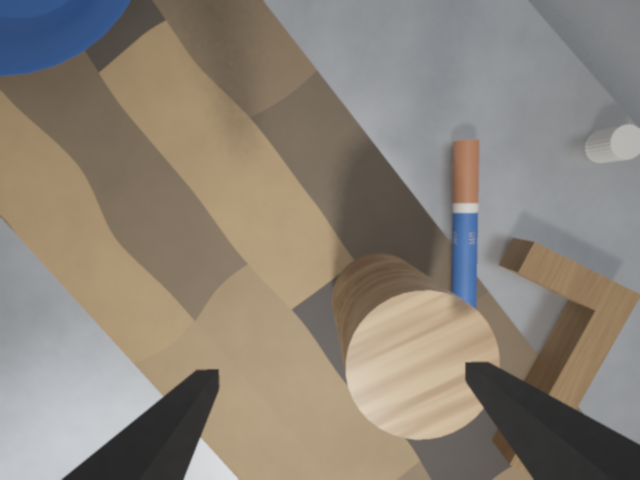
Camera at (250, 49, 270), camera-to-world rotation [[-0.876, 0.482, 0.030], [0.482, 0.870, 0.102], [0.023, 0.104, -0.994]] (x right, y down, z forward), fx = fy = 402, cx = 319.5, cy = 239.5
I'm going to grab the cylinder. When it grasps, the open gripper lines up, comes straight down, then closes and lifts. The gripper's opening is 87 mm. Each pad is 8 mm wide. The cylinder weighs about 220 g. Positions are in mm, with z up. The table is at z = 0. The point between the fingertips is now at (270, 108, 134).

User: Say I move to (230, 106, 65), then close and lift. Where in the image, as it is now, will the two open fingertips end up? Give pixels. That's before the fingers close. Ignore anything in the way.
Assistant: (314, 278) and (480, 274)

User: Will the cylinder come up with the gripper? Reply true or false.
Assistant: false
